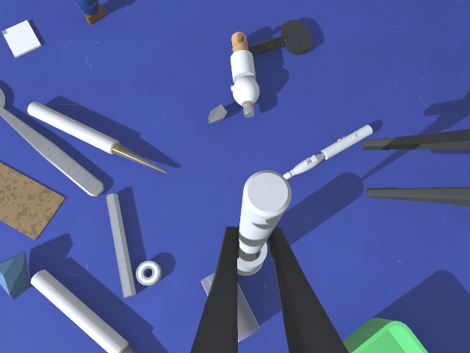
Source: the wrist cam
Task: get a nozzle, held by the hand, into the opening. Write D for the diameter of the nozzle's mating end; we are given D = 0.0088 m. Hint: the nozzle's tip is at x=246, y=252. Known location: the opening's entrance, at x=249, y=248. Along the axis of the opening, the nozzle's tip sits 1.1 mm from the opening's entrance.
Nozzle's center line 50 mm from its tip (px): x=251, y=239
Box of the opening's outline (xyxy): [236, 236, 261, 261]
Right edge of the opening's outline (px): x=261, y=248
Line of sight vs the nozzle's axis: 7 deg
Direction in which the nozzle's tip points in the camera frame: [-0.01, 0.32, 0.95]
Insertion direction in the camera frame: [-0.01, 0.32, 0.95]
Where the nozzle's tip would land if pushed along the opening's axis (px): x=246, y=252
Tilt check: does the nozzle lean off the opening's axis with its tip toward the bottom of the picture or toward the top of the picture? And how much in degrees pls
0 deg
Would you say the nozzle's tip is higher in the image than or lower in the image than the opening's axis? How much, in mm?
Lower, 2.3 mm
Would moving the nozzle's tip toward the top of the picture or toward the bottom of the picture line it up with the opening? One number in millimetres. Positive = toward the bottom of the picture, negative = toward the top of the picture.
-2.3
